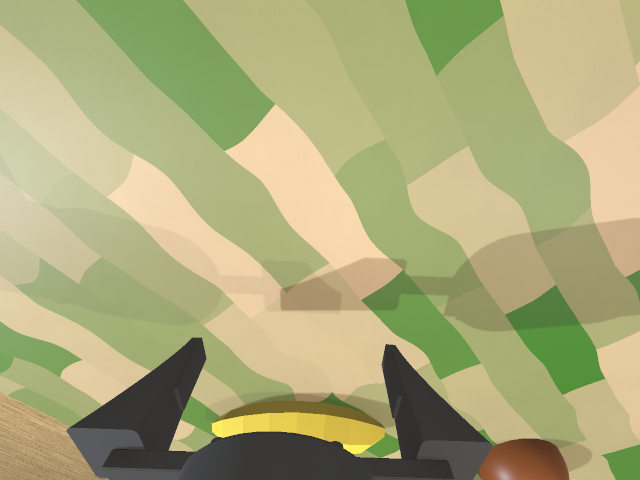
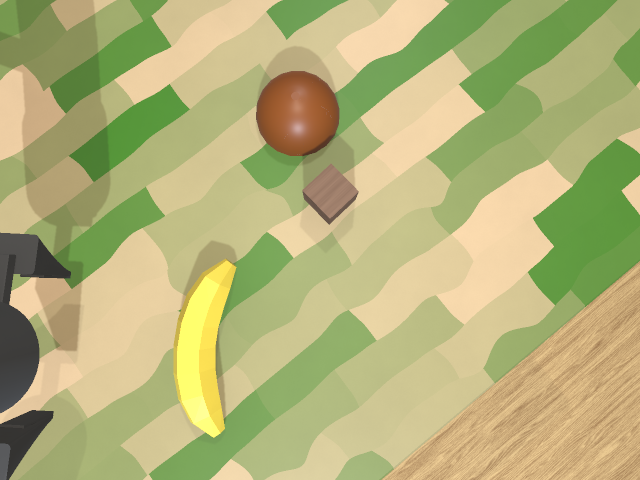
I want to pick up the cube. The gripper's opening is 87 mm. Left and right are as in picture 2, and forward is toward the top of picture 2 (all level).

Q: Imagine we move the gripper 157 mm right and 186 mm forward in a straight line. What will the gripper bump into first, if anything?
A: Nothing
